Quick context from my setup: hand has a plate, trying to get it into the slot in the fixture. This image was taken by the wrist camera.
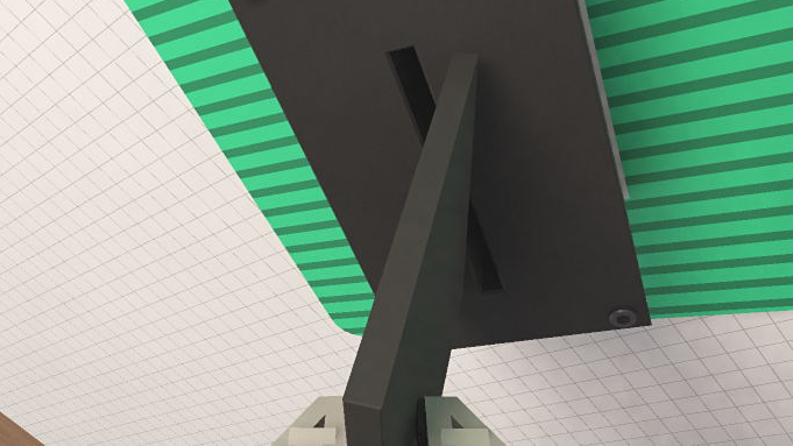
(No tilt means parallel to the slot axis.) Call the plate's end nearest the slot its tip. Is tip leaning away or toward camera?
toward
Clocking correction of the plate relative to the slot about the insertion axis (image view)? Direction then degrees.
CCW 19 deg
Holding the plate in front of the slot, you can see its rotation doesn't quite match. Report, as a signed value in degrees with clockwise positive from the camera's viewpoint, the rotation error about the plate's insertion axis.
+19 degrees
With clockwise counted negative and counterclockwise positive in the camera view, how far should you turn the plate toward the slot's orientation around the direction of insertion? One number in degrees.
+19°
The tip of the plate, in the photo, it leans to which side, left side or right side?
right
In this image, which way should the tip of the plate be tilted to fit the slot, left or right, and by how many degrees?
Left, 8 degrees
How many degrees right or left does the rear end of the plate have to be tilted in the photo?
8° right.
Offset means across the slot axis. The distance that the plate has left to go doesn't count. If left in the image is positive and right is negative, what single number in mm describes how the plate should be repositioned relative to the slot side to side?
+1.5 mm
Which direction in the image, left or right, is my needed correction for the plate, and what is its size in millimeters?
Left, 1.5 mm
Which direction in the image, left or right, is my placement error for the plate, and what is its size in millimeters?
Right, 1.5 mm
